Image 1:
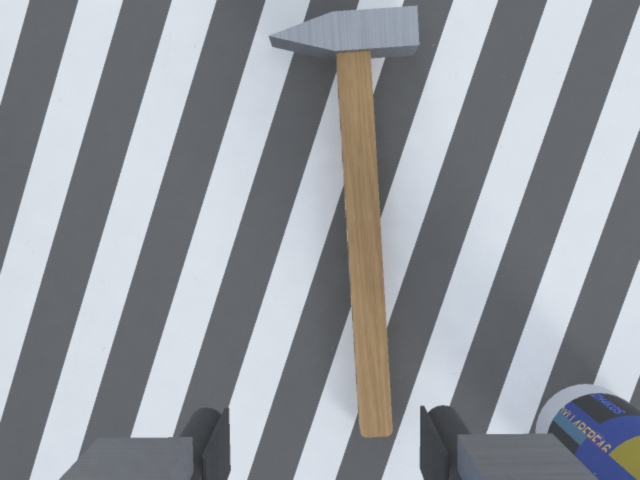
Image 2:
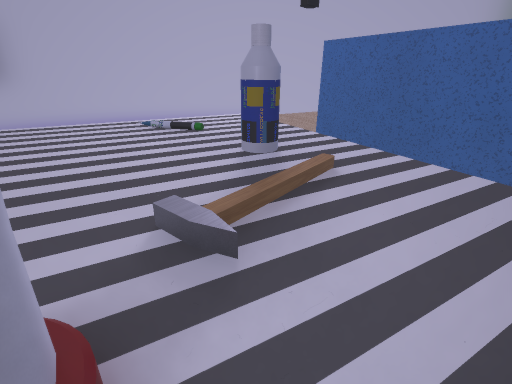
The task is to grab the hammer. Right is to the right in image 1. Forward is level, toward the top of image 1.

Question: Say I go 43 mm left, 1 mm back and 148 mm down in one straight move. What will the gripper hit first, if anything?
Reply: Nothing
